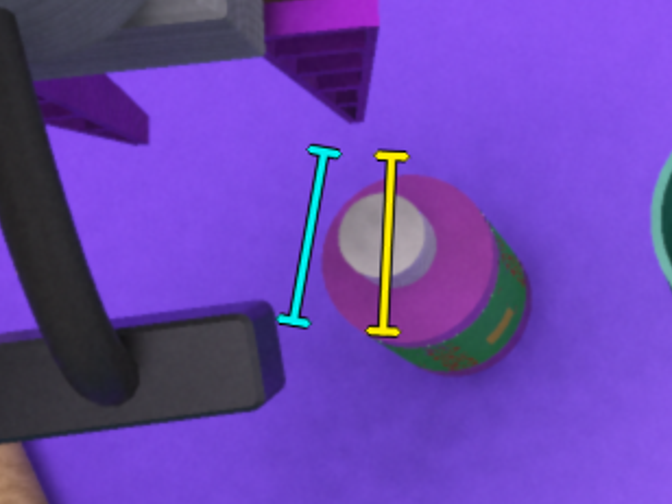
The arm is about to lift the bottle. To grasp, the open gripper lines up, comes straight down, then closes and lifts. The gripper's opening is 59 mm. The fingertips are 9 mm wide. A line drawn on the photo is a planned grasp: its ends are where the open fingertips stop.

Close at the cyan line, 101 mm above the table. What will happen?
The fingers miss it, and close on air.
